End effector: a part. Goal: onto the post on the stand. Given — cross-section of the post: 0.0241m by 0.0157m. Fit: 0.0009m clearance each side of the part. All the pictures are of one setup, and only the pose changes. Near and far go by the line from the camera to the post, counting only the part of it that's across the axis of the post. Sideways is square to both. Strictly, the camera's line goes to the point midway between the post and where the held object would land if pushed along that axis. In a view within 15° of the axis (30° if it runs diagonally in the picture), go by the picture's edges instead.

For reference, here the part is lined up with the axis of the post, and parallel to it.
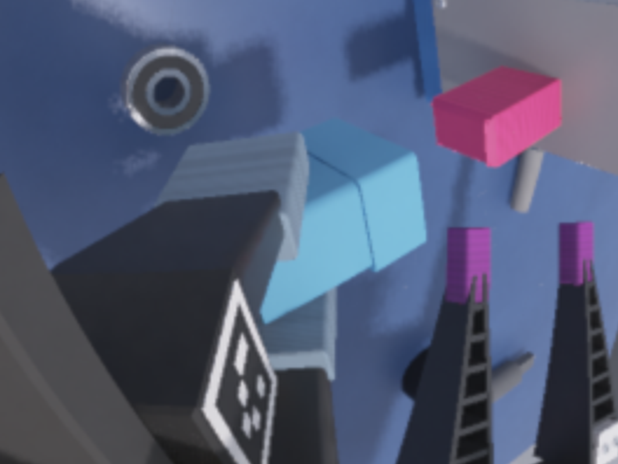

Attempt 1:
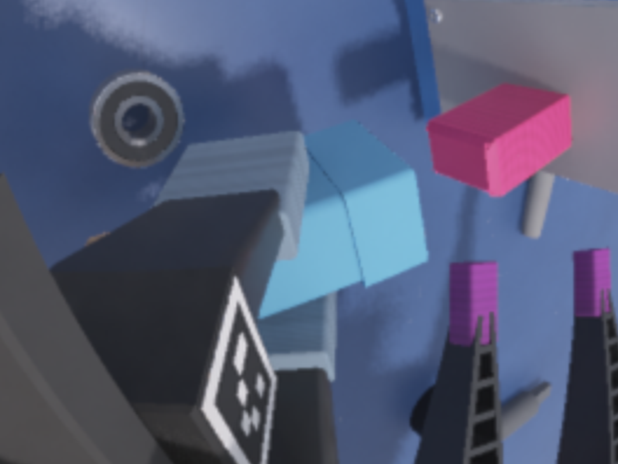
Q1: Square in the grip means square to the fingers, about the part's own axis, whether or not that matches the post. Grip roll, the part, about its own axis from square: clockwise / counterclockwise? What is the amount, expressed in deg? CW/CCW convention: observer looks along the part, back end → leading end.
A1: clockwise, 0.2°
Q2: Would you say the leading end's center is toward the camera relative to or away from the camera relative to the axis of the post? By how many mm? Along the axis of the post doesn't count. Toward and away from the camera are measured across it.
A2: away, 4.2 mm
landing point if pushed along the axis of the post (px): (444, 156)
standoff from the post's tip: 18.5 mm

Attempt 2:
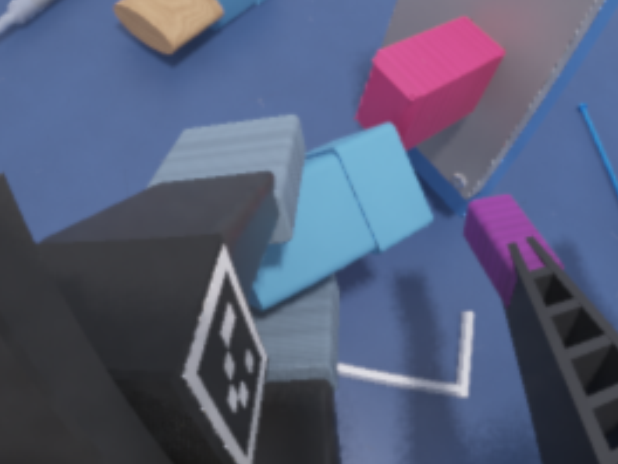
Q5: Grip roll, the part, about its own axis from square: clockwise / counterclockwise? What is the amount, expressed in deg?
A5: counterclockwise, 25.9°
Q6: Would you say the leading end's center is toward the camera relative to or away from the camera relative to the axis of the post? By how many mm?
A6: away, 12.1 mm
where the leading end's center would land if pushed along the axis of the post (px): (384, 174)
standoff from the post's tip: 2.3 mm

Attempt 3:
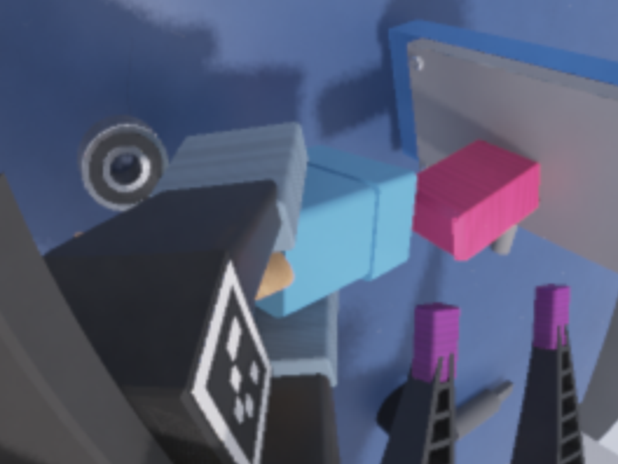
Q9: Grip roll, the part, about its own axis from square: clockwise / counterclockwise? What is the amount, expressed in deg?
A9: clockwise, 2.6°
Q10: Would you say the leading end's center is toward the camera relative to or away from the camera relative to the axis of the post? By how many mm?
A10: away, 6.9 mm
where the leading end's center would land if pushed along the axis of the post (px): (390, 185)
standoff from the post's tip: 10.5 mm

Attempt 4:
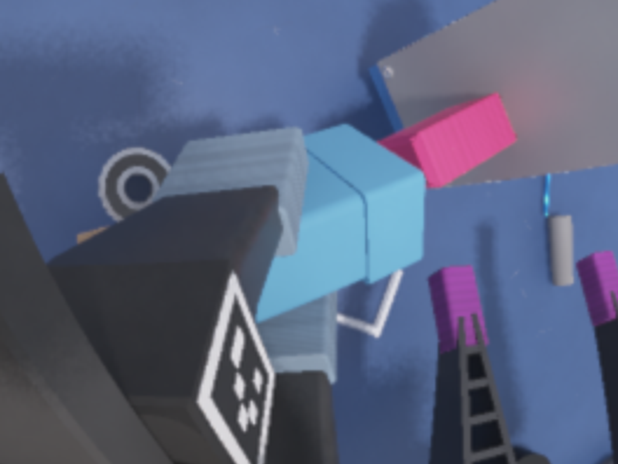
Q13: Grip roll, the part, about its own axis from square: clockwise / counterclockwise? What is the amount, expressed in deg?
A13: clockwise, 4.6°
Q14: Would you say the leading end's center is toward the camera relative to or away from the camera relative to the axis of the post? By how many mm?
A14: toward, 7.6 mm
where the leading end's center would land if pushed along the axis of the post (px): (418, 169)
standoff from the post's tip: 12.5 mm

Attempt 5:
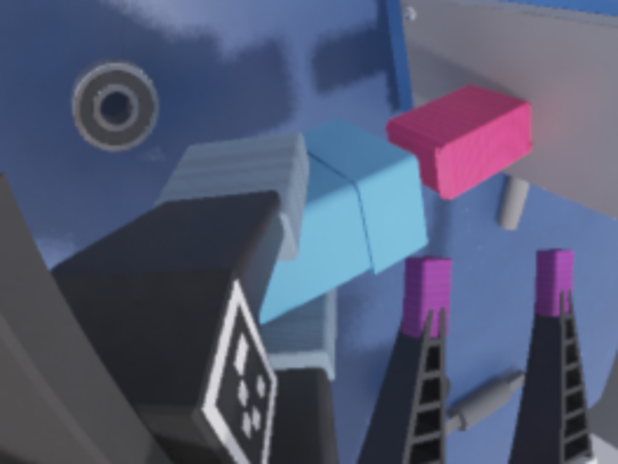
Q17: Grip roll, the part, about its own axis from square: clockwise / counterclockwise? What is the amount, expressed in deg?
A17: 0.0°
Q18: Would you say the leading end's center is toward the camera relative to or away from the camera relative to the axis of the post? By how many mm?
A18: toward, 0.1 mm
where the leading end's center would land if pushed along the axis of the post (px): (413, 162)
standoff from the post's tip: 10.6 mm

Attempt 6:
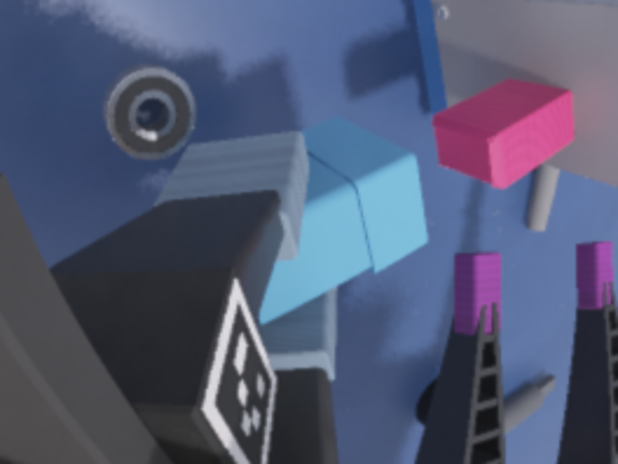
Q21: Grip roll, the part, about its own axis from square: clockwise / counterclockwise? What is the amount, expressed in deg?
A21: 0.0°
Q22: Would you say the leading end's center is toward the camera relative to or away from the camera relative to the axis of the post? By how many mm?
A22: away, 6.5 mm
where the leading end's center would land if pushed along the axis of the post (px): (441, 145)
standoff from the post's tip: 20.8 mm

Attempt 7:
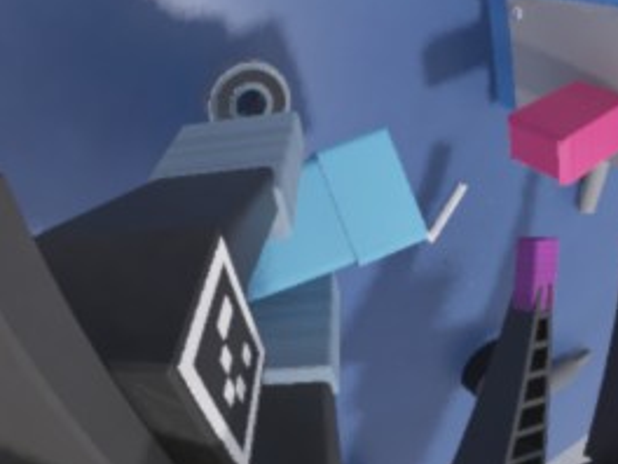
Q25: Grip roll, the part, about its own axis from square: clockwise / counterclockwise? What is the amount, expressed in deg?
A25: counterclockwise, 31.0°
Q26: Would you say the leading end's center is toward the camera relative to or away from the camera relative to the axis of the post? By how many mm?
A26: toward, 7.7 mm
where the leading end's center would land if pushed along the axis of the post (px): (532, 114)
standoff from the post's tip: 47.6 mm
